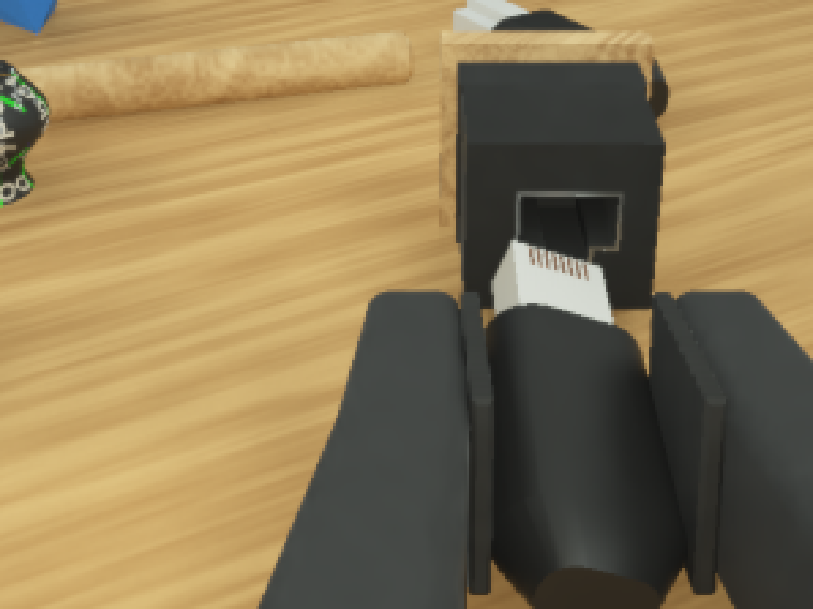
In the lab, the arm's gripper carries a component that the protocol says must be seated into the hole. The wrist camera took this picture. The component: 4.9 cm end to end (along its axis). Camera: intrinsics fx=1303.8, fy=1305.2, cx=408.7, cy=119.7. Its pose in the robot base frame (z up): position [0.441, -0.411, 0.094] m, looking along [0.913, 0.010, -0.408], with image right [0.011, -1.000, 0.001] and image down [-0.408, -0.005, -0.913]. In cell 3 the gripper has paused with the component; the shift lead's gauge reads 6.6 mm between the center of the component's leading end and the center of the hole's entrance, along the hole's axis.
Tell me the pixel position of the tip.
(546, 273)
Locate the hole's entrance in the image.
(568, 221)
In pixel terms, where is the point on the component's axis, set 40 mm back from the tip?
(584, 524)
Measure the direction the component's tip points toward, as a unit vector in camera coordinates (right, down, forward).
[0.00, -0.49, 0.87]
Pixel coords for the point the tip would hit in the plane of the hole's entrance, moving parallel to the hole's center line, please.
(541, 246)
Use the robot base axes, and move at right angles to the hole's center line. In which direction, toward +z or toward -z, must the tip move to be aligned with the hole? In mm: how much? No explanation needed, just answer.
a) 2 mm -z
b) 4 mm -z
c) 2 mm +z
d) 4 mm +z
d
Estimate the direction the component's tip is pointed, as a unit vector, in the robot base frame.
[1.00, 0.01, 0.10]
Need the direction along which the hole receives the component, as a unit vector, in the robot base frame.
[1.00, 0.00, 0.00]
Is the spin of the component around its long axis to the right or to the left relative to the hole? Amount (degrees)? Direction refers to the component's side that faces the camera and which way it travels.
right, 20°
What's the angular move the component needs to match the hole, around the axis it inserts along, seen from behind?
20 degrees counterclockwise
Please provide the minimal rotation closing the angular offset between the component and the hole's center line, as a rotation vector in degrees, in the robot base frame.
[0, 6, -1]
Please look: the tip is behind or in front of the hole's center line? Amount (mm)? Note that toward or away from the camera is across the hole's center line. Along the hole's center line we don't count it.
behind, 3 mm
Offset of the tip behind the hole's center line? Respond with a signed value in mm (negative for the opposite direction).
3
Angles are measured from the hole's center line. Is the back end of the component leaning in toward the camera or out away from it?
away
